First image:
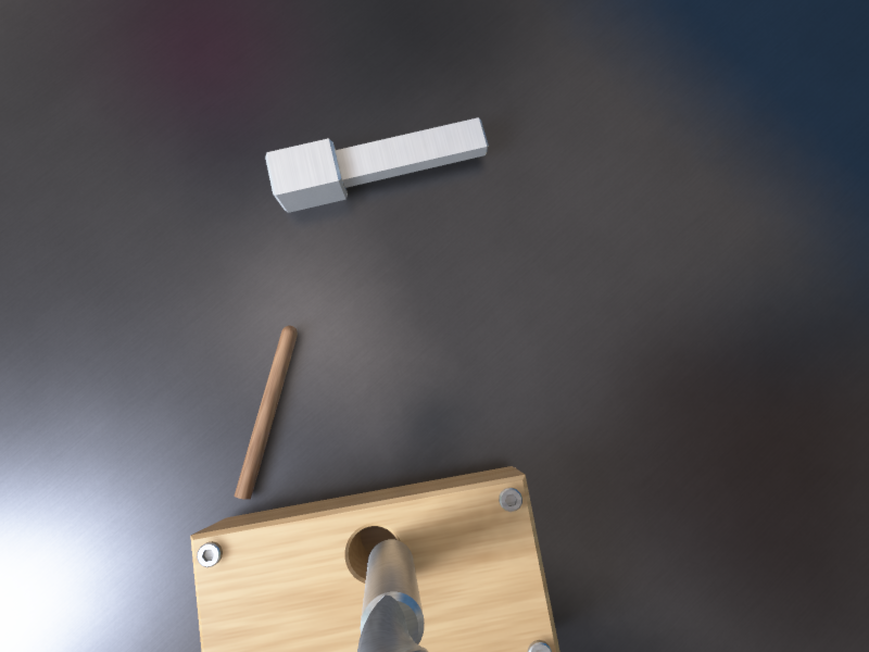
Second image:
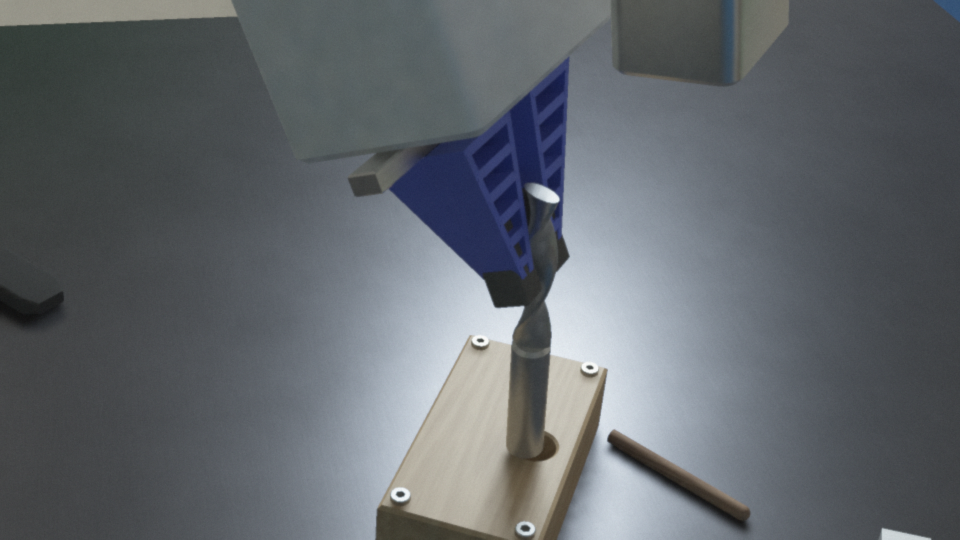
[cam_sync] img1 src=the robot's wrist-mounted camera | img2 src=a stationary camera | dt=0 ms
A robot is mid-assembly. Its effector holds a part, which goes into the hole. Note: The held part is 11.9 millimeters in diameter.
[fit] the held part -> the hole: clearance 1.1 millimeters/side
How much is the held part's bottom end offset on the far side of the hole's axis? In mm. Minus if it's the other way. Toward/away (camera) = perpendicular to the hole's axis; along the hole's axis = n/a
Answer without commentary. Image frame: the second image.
-3.8

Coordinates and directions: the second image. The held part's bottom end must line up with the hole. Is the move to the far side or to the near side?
Far side

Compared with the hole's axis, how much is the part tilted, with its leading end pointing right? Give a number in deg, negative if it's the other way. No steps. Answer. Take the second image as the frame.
+2

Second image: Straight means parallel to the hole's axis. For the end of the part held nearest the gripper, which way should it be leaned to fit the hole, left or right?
right

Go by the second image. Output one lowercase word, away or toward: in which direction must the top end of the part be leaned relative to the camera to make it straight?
away

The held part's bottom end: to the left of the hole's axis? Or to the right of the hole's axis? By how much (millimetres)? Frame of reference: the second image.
Left, 3.2 mm

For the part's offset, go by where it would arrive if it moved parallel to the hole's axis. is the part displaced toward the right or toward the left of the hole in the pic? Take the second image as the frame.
toward the left
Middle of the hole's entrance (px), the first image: (373, 553)
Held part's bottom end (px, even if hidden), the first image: (390, 561)
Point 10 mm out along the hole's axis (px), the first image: (369, 563)
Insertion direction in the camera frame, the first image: [0.00, 0.17, 0.99]
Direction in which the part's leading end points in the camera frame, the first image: [-0.09, 0.16, 0.98]
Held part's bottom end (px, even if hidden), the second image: (524, 447)
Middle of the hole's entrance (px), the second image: (534, 444)
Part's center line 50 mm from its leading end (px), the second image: (532, 328)
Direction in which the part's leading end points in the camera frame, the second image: [-0.03, 0.78, 0.62]
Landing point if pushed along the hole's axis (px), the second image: (523, 451)
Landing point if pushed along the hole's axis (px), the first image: (391, 560)

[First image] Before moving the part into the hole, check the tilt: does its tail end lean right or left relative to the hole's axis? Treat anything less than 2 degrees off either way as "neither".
Right

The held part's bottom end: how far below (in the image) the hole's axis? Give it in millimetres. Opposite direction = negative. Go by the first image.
+1.6

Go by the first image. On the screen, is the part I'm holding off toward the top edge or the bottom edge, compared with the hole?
bottom
